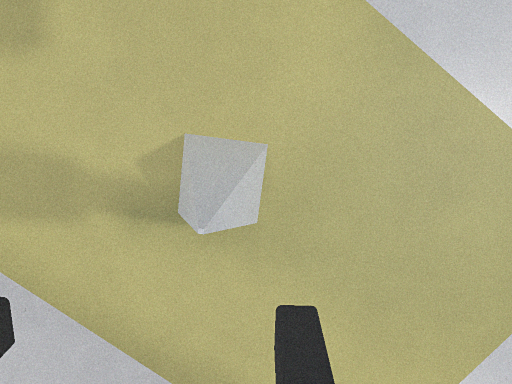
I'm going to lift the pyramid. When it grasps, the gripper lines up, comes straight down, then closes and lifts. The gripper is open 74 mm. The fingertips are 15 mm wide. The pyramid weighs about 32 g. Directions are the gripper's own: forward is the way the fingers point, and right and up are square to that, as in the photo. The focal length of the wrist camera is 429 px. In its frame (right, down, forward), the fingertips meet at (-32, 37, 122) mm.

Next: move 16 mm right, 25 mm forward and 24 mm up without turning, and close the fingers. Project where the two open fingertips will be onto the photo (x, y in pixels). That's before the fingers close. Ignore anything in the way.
(98, 214) and (325, 220)

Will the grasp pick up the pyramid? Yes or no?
Yes

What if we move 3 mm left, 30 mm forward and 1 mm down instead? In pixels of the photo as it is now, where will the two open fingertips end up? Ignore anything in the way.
(55, 276) and (264, 282)

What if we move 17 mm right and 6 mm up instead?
(73, 301) and (337, 309)

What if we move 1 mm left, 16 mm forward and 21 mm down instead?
(45, 348) and (267, 354)

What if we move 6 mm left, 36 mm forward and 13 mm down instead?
(56, 298) and (253, 303)

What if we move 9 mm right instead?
(44, 320) and (304, 327)
